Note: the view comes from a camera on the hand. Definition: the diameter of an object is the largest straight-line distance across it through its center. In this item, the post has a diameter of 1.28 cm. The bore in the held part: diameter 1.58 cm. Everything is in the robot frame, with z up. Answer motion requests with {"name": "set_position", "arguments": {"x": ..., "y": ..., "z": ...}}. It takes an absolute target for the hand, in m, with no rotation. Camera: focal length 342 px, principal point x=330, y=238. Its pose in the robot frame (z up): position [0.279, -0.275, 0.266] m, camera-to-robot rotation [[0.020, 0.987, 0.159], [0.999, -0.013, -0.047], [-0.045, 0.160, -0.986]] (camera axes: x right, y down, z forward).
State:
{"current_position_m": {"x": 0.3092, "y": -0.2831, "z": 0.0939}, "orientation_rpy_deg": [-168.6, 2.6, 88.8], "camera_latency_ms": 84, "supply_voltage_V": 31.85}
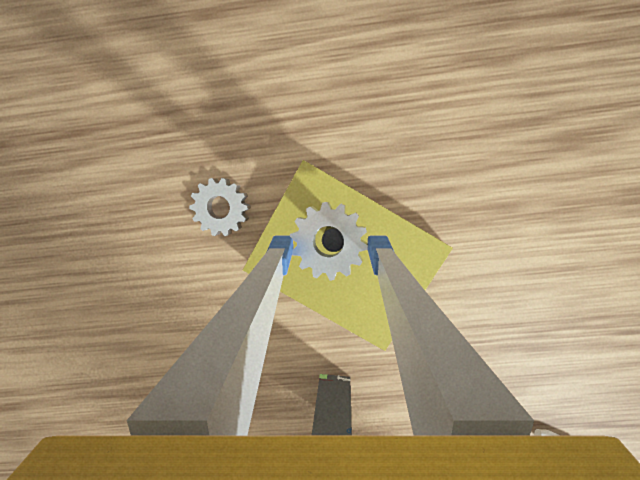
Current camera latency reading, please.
84 ms
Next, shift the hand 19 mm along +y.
{"name": "set_position", "arguments": {"x": 0.3092, "y": -0.2641, "z": 0.0939}}
